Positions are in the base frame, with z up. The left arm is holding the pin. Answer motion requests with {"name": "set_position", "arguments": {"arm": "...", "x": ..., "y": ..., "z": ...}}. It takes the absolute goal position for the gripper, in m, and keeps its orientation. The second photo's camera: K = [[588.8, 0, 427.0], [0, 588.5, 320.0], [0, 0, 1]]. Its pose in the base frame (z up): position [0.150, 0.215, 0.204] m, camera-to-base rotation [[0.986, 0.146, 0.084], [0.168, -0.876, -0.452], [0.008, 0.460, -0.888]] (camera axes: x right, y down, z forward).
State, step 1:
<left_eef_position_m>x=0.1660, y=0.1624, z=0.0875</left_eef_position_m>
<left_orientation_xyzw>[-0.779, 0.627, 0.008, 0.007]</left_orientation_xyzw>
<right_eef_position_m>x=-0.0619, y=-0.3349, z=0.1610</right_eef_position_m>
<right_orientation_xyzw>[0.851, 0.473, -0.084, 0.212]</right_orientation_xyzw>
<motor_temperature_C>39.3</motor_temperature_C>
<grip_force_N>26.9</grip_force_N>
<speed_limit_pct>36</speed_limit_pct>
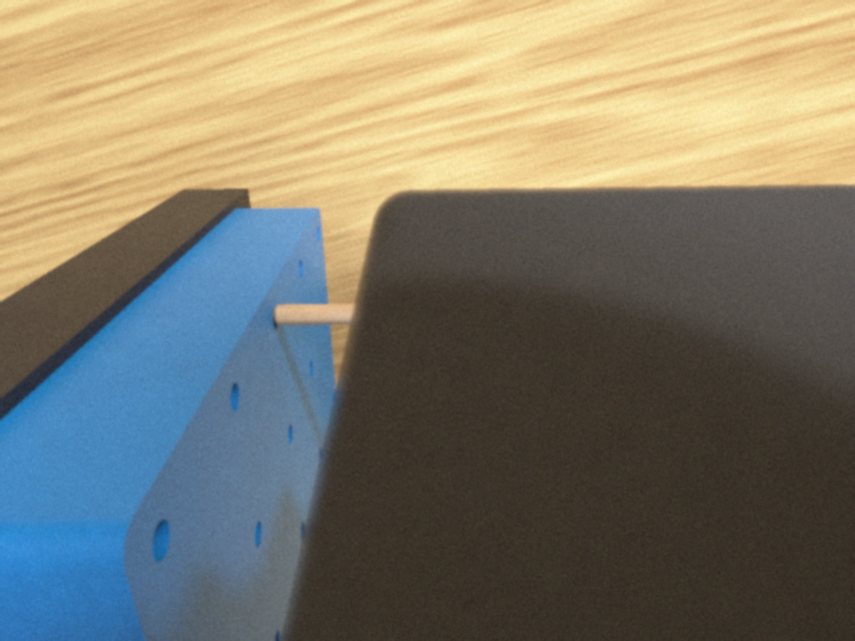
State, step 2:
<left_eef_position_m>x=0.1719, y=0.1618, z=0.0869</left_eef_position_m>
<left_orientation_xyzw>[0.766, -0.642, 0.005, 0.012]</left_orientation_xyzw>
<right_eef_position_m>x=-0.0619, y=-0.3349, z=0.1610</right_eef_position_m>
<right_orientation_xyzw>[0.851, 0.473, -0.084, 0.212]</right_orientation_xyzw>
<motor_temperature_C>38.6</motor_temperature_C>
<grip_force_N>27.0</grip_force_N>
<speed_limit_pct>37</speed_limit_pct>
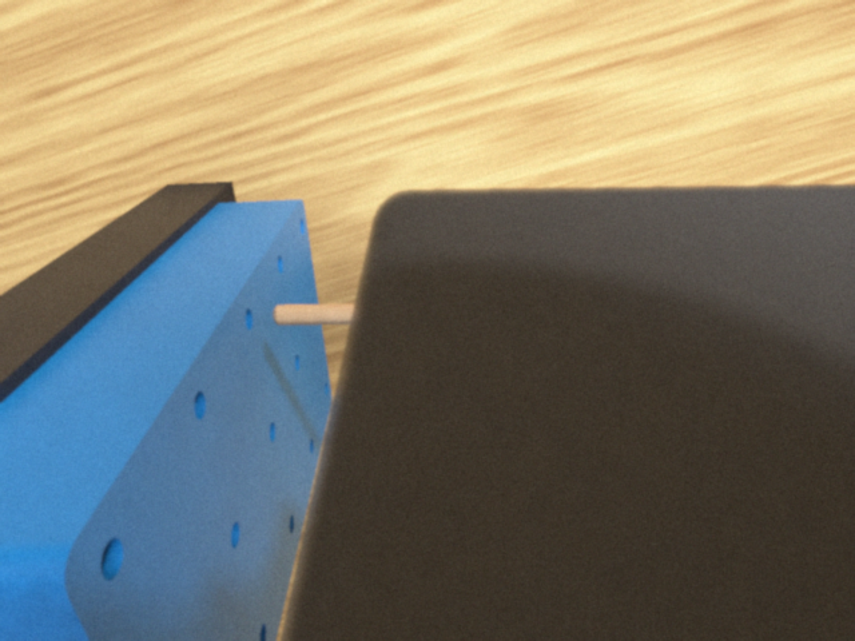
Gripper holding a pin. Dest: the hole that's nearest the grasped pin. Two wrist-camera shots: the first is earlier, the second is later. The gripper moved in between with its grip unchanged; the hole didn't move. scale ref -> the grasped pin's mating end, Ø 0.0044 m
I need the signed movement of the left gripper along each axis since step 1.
x=0.0059, y=-0.0006, z=-0.0006

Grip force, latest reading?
27.0 N

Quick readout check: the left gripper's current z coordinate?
0.0869
